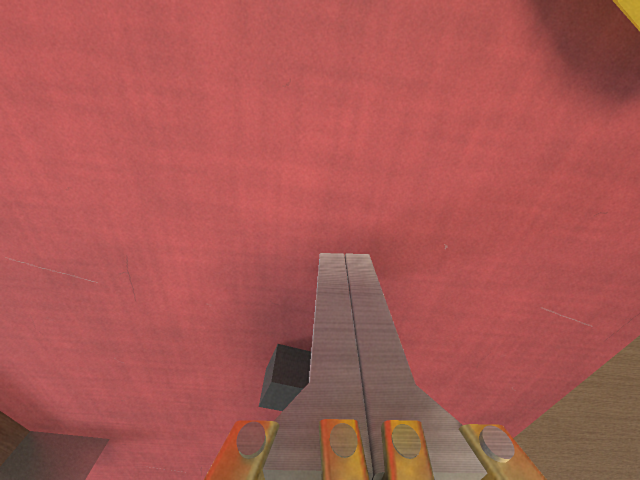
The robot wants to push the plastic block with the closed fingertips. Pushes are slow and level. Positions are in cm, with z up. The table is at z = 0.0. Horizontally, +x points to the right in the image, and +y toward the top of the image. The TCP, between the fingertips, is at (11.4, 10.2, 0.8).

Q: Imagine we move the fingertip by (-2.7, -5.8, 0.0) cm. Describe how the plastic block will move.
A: It slides, and turns counterclockwise by about 20° (seen from above).

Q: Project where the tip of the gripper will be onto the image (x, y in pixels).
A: (284, 365)
